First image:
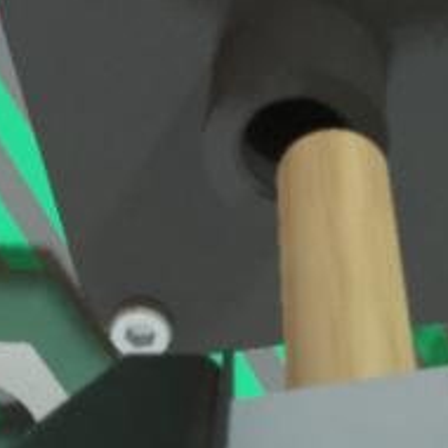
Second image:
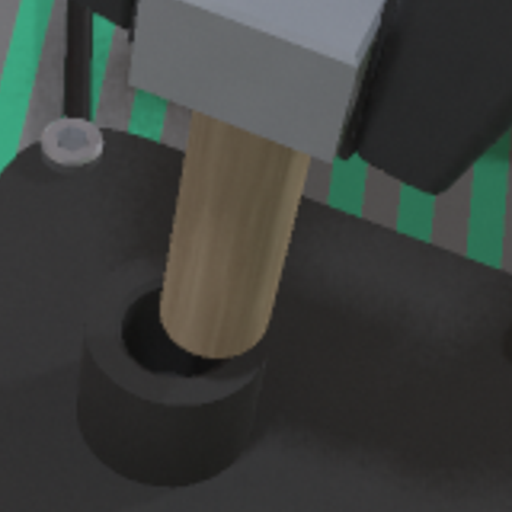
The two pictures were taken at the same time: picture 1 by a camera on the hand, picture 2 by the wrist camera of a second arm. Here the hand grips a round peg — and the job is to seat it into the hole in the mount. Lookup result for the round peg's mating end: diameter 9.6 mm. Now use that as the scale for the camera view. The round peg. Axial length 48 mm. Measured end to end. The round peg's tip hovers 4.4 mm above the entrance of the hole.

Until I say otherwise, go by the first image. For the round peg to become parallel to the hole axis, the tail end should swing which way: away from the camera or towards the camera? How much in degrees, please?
3° towards
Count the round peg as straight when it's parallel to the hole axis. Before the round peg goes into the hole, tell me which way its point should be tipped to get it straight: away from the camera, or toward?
Away
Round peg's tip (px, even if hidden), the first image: (332, 173)
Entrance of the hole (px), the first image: (296, 151)
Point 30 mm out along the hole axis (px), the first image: (291, 350)
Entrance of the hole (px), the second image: (177, 327)
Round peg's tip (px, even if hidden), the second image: (213, 314)
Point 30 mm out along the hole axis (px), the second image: (211, 107)
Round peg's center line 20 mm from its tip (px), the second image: (241, 183)
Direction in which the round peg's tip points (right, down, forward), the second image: [-0.01, 0.50, 0.87]
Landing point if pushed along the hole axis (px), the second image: (208, 342)
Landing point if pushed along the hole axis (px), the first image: (331, 148)
